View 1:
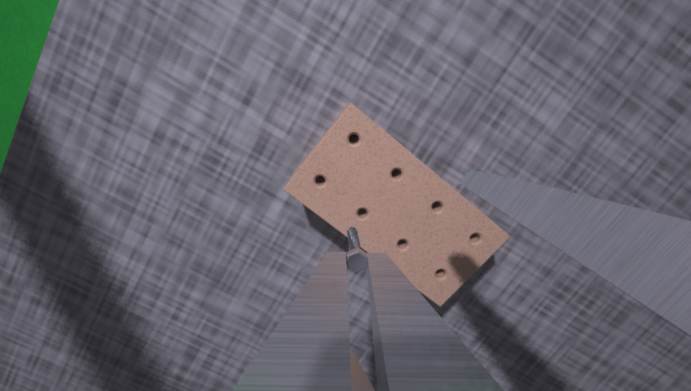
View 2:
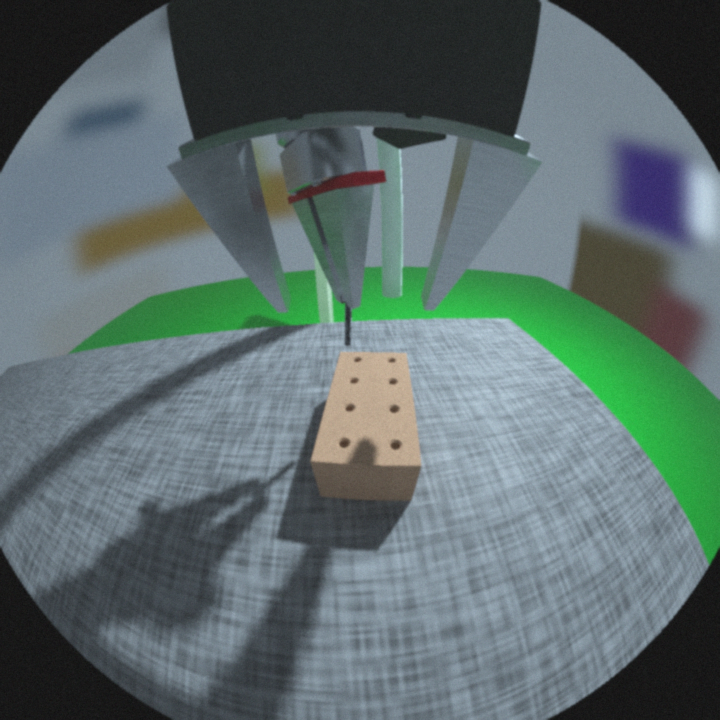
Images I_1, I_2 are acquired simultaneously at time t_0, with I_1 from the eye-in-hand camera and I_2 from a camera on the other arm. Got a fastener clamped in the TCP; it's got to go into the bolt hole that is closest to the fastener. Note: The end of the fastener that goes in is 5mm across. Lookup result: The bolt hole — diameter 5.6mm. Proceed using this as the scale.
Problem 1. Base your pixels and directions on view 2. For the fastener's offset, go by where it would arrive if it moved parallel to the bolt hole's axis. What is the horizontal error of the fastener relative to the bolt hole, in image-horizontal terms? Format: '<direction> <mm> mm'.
left 3 mm

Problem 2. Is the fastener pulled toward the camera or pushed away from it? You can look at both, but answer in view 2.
pushed

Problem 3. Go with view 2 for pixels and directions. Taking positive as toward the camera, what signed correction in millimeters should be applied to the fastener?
+6 mm

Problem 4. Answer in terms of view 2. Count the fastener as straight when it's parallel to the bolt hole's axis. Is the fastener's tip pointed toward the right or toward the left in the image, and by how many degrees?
Toward the left, 3°

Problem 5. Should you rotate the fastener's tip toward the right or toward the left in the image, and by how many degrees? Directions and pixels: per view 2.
Toward the right, 3°
